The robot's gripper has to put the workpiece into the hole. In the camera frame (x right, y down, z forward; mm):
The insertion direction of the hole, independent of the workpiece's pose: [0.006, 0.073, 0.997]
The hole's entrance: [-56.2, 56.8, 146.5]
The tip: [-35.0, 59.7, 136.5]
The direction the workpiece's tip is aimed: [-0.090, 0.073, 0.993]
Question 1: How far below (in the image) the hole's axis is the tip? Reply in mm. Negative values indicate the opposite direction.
3.6

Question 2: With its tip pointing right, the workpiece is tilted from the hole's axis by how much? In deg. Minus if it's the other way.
-5

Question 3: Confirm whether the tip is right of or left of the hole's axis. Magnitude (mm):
21.3 mm right
